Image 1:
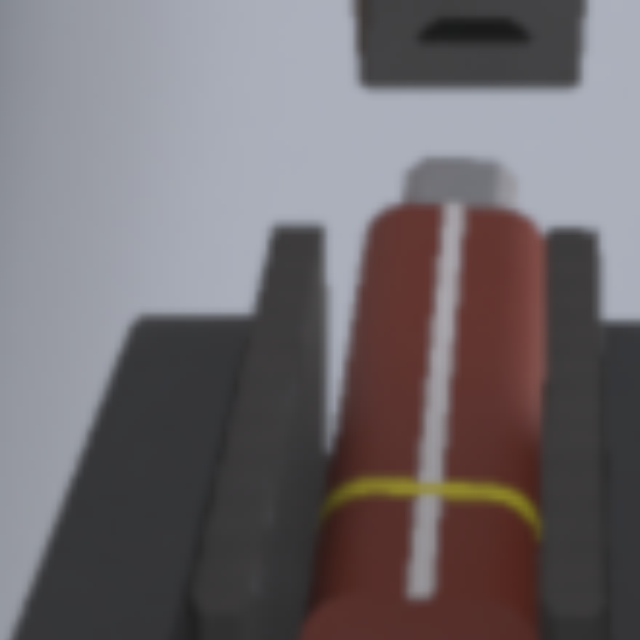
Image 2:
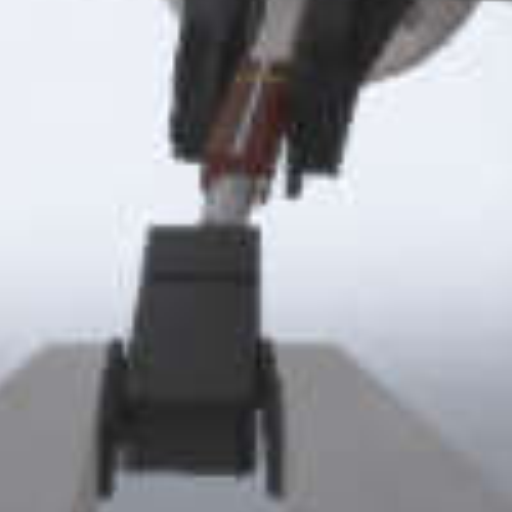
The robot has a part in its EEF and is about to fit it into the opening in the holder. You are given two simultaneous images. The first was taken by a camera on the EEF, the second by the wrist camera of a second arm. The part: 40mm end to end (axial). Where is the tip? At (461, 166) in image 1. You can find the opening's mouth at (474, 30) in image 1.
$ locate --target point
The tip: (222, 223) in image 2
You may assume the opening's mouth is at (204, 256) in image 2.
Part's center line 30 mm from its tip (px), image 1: (432, 512)
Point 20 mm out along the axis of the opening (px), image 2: (211, 181)
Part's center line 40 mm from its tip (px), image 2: (265, 83)
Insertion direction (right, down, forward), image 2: [-0.05, 0.21, -0.98]
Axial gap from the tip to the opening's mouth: 12.0 mm
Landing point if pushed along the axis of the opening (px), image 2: (218, 270)
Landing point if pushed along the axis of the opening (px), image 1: (445, 56)

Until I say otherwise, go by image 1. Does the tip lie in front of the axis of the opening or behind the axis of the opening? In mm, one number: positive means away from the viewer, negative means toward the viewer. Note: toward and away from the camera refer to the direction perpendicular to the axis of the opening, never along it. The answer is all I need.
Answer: 1.3

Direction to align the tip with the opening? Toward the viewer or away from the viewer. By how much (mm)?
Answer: Toward, 1.3 mm

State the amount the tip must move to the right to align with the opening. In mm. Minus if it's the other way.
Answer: 1.8

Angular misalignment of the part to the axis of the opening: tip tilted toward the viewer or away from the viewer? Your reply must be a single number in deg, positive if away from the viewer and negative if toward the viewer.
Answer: 4

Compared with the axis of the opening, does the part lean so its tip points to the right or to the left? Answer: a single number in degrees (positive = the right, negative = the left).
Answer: 6

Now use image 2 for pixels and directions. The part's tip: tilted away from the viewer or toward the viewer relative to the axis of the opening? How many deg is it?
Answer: Away, 3°

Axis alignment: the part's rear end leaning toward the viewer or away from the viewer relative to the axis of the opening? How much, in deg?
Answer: Toward, 3°

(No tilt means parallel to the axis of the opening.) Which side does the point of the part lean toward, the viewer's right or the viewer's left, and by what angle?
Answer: The viewer's left, 6°

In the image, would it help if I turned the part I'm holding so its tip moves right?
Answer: Yes
